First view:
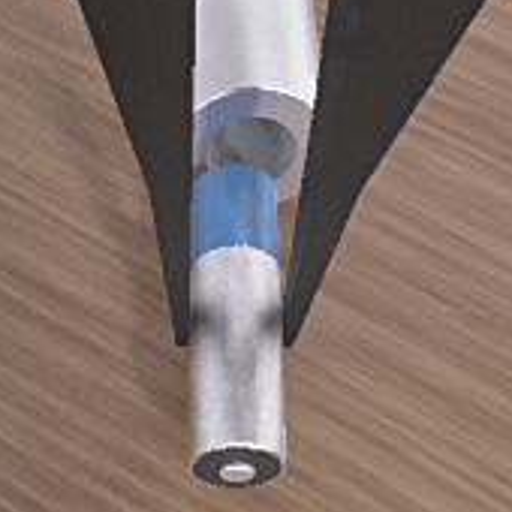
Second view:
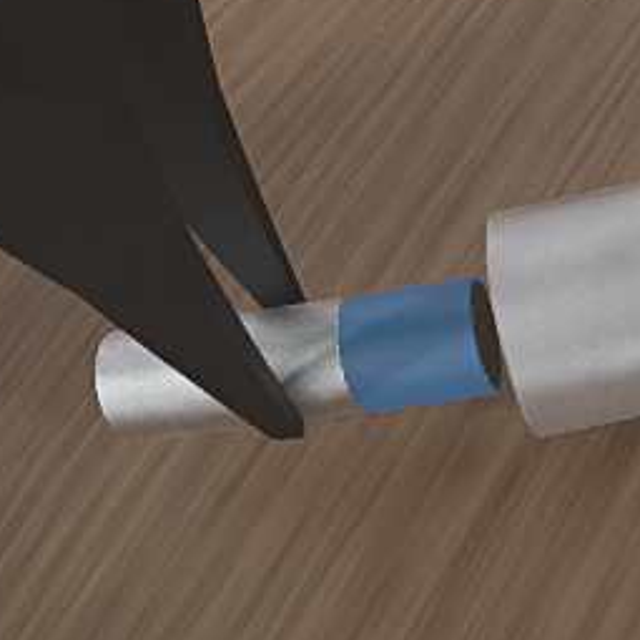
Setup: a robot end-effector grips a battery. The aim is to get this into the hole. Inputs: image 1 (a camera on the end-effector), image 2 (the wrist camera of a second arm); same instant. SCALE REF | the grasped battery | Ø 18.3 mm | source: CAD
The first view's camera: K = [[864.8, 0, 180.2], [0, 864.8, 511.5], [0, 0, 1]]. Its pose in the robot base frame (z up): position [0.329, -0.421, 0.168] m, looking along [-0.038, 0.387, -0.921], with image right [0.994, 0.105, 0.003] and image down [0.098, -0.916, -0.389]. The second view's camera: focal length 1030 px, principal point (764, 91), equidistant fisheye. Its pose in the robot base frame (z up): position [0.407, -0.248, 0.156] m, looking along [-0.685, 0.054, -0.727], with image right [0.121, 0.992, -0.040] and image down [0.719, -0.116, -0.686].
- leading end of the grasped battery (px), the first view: (233, 195)
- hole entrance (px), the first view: (250, 153)
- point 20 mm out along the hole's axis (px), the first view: (256, 229)
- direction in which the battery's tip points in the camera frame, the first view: [0.01, -0.92, 0.39]
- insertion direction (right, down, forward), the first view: [-0.03, -0.92, 0.39]
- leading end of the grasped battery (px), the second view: (487, 333)
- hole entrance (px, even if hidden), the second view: (514, 325)
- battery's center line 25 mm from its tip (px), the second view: (336, 357)
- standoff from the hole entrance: 5.3 mm
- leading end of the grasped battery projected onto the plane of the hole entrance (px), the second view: (521, 326)
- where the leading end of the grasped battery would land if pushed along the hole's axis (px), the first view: (232, 176)
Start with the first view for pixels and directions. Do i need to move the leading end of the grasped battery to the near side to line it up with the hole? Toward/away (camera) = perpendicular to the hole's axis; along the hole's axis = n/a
yes
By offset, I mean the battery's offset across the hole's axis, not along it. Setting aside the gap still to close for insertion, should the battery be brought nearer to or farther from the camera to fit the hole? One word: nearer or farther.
nearer
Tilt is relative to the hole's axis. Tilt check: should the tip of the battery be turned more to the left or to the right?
left
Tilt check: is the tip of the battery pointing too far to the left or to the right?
right
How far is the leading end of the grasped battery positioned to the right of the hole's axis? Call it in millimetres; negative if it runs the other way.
-4.3
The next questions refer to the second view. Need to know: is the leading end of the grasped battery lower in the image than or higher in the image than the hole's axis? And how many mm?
0.4 mm lower
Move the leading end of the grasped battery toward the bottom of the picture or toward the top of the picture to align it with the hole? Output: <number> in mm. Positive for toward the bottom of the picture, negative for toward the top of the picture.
-0.4
